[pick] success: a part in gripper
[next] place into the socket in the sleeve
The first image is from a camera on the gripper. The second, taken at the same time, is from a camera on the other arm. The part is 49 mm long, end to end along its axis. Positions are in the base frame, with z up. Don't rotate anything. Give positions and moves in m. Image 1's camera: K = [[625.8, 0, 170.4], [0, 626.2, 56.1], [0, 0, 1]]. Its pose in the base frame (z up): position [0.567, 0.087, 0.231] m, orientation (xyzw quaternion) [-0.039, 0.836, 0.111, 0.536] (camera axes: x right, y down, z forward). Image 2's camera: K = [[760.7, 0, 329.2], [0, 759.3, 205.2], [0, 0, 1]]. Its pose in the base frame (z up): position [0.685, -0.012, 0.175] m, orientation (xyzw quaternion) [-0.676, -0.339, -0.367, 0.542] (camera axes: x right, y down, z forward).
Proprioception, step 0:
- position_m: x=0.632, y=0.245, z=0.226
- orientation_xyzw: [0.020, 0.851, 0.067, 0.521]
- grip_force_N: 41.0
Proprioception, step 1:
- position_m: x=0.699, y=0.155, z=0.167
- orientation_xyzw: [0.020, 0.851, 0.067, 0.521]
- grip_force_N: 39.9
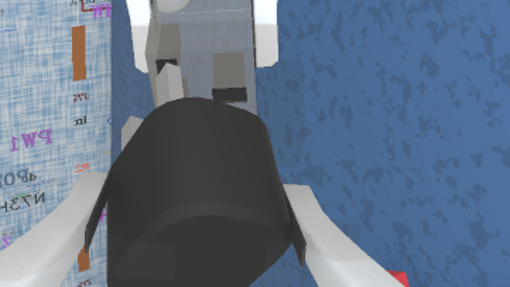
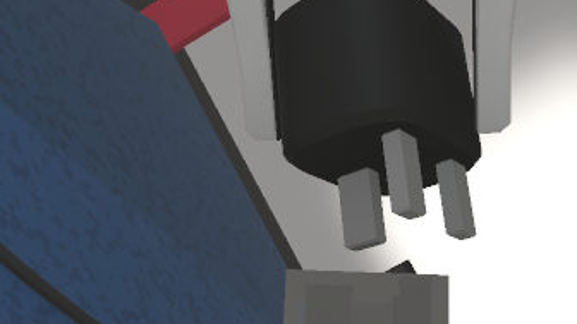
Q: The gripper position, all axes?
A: x=0.699, y=0.155, z=0.167
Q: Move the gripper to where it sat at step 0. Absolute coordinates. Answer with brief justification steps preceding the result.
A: Now at x=0.699, y=0.155, z=0.167
Move by x=-0.067, y=0.090, z=0.059
x: 0.699 - 0.067 = 0.632
y: 0.155 + 0.090 = 0.245
z: 0.167 + 0.059 = 0.226
Final answer: x=0.632, y=0.245, z=0.226
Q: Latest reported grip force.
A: 39.9 N
